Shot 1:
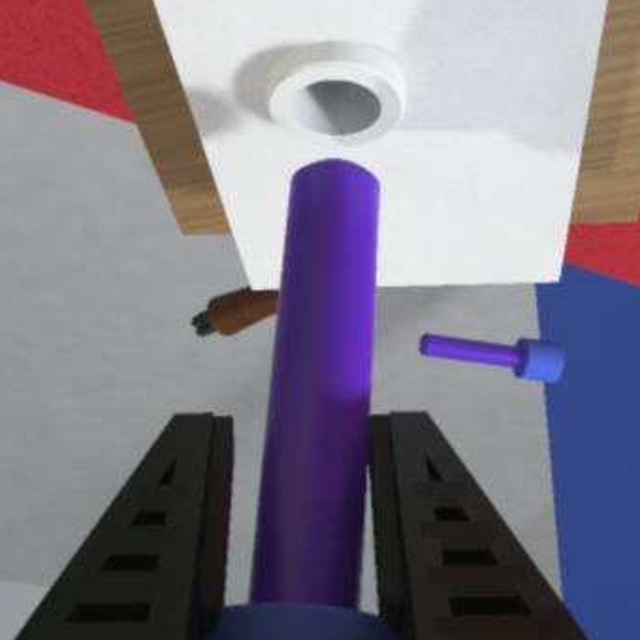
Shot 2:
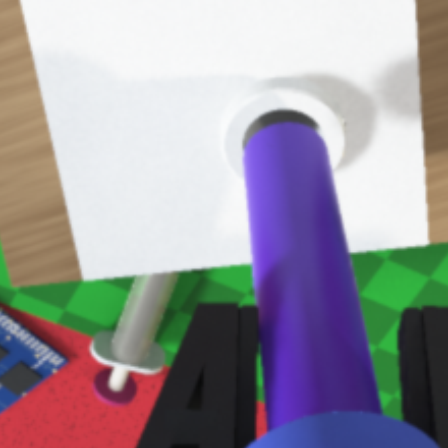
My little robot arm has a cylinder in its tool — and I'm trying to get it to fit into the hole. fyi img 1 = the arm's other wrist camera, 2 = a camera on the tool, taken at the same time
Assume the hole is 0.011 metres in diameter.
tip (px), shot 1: (336, 178)
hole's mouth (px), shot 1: (335, 108)
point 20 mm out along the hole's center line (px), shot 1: (332, 253)
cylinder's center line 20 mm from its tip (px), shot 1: (324, 330)
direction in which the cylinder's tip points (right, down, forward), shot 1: [0.05, -0.84, 0.53]
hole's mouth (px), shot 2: (283, 144)
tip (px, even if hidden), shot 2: (285, 153)
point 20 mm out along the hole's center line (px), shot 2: (291, 240)
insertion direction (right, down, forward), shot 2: [-0.03, -0.44, 0.90]
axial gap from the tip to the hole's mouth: 0.0076 m
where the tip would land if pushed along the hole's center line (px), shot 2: (282, 120)
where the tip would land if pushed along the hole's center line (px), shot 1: (337, 126)
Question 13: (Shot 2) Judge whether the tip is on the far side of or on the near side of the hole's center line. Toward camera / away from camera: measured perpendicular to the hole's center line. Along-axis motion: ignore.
near side
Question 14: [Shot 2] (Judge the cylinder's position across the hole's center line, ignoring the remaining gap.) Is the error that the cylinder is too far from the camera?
No
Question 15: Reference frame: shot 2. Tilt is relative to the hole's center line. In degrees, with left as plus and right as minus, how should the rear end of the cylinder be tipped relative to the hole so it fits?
+2°
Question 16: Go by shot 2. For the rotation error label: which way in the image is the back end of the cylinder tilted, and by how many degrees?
Right, 2°
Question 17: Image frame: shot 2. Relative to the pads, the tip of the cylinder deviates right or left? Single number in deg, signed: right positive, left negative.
-4
